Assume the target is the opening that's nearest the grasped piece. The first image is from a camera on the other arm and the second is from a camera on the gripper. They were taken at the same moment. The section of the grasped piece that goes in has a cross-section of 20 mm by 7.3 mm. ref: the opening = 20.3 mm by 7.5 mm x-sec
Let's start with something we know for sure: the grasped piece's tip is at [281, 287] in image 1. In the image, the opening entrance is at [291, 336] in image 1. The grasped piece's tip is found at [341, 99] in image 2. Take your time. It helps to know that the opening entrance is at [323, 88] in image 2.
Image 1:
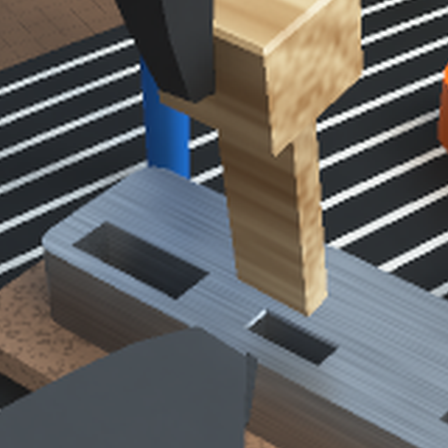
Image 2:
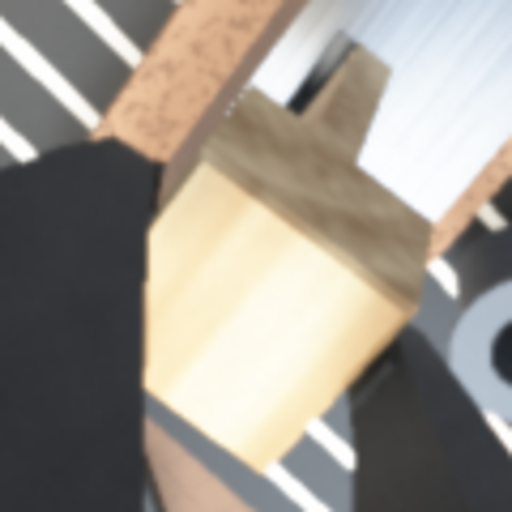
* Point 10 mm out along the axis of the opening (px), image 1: [292, 303]
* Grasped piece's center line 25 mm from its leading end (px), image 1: [274, 211]
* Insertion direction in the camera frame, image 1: [-0.05, 0.72, 0.70]
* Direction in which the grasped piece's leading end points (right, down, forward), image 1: [0.03, 0.59, 0.81]
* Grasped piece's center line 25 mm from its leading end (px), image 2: [319, 145]
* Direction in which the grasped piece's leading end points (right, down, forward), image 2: [0.20, -0.37, 0.91]
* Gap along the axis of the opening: 12 mm
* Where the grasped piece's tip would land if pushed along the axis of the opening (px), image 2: [339, 75]
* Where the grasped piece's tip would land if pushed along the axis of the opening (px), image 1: [281, 328]
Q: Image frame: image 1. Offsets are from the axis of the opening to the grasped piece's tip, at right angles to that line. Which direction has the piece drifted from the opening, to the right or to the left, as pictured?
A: It has drifted to the left.
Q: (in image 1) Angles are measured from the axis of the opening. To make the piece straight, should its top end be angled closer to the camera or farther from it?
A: It should be angled farther from the camera.
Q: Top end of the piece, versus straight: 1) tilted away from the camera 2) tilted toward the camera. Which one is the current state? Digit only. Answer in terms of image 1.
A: 2
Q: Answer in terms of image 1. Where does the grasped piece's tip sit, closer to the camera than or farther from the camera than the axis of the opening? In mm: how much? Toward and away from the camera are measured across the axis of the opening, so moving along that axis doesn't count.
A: 3 mm farther
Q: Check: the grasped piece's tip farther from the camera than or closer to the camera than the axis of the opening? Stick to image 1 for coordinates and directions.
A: Farther
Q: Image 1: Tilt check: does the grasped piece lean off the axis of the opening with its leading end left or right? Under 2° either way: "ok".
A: Right
